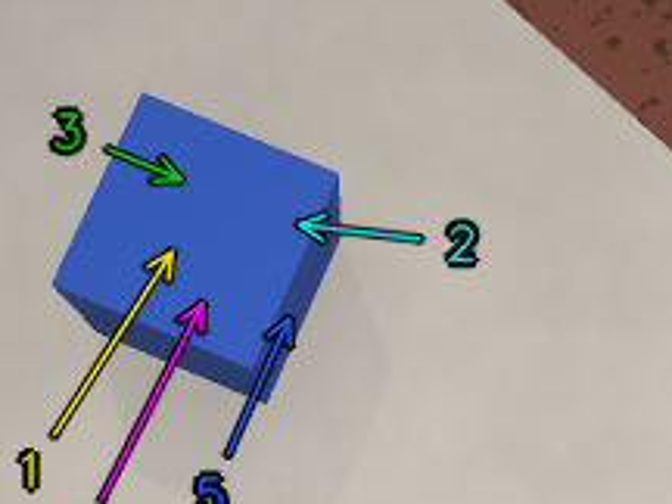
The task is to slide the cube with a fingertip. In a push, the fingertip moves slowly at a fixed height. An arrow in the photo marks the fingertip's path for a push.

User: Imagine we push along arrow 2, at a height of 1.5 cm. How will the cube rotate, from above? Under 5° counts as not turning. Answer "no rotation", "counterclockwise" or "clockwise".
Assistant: counterclockwise

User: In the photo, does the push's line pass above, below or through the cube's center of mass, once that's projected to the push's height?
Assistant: Above it

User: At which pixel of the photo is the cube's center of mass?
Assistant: (208, 259)

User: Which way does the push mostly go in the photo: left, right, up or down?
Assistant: left
